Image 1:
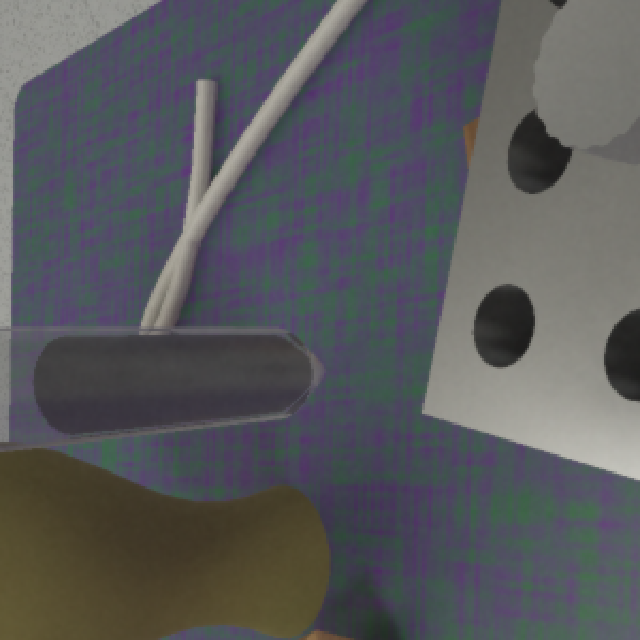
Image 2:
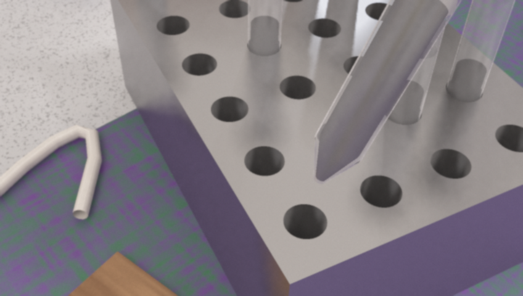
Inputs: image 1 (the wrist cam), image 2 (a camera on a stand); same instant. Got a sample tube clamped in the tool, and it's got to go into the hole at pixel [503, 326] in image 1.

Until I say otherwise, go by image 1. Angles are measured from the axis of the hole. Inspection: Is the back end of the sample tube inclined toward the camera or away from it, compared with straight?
The back end is inclined 21.2° toward the camera.
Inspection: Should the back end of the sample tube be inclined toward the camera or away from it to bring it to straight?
The back end should be inclined 21.2° away from the camera.
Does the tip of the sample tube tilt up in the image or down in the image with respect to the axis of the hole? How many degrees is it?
up, 3.8°
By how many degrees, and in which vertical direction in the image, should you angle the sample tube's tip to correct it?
3.8° down
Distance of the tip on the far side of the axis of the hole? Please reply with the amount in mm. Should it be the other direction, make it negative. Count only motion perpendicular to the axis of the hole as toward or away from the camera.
5.7
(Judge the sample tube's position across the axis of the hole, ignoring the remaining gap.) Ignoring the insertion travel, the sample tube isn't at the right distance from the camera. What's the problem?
It's too far from the camera.
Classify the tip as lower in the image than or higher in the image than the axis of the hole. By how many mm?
lower, 10.9 mm
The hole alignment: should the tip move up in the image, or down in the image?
up
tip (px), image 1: (315, 371)
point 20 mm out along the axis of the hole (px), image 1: (417, 313)
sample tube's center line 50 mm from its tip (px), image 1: (104, 383)
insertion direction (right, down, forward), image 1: [0.79, 0.00, 0.61]
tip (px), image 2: (319, 179)
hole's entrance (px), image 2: (305, 221)
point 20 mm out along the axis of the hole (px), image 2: (309, 180)
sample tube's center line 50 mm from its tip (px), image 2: (410, 24)
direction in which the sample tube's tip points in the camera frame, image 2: [-0.36, 0.73, 0.58]
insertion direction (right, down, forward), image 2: [-0.02, 0.69, 0.73]
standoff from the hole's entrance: 34.8 mm
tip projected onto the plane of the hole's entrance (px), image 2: (309, 253)
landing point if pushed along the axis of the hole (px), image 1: (470, 386)
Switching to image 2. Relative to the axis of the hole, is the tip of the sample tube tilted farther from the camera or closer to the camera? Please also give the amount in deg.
closer, 10.8°
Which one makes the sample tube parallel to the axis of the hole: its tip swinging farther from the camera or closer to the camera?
farther
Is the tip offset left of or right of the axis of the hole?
right
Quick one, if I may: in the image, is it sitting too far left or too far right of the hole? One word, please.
right
